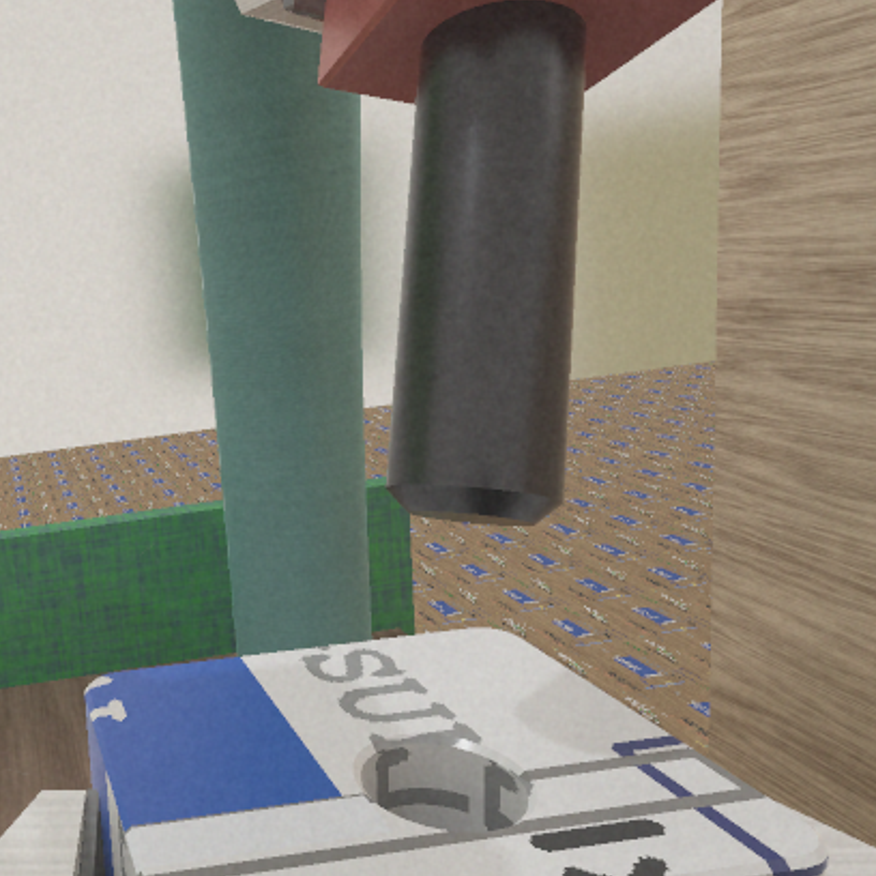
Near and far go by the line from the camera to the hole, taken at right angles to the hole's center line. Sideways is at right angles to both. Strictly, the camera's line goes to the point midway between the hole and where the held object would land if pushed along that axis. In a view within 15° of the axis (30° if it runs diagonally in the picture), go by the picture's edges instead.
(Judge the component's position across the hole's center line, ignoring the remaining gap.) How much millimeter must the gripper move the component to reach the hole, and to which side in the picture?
1.9 mm to the left
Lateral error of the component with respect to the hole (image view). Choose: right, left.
Right
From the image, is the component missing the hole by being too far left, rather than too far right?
No
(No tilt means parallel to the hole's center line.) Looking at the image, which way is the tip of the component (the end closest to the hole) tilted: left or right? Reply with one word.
left
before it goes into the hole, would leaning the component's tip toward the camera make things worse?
yes
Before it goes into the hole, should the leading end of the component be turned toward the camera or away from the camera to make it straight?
away
